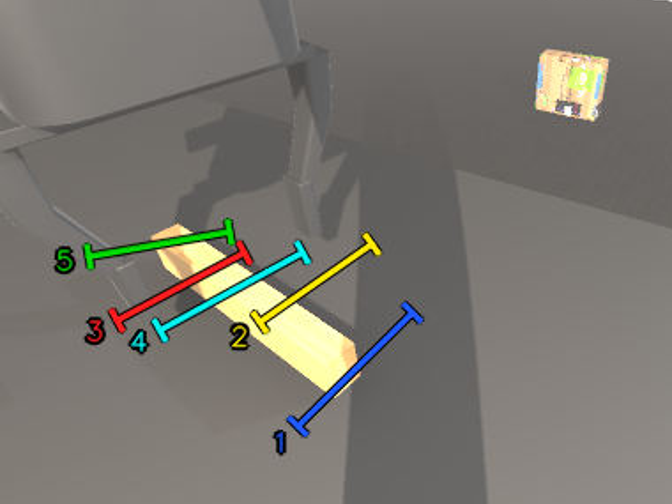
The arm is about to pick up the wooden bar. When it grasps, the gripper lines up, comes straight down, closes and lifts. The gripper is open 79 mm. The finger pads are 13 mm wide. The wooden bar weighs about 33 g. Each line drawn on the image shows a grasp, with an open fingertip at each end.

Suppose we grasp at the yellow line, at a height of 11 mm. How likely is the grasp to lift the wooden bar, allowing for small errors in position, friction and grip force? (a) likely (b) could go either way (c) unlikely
c
